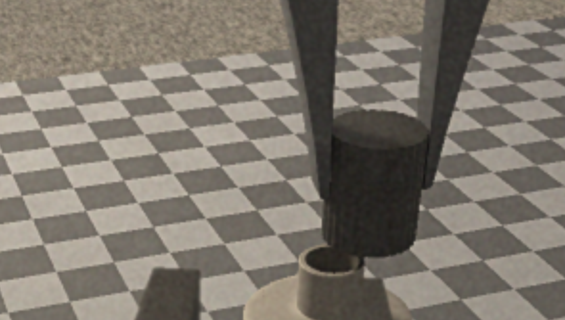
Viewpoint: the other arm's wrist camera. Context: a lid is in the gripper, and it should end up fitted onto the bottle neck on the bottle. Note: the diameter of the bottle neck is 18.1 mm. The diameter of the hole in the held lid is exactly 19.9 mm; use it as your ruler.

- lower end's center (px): (368, 234)
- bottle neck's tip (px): (332, 259)
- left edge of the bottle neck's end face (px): (299, 257)
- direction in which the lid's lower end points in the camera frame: [0.00, 0.82, 0.58]
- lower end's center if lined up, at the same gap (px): (333, 242)

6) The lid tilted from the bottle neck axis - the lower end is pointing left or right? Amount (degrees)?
0°

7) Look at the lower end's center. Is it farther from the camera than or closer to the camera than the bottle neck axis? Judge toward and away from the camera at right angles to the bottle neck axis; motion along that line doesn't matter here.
farther

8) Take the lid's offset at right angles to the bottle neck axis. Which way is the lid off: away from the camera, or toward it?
away
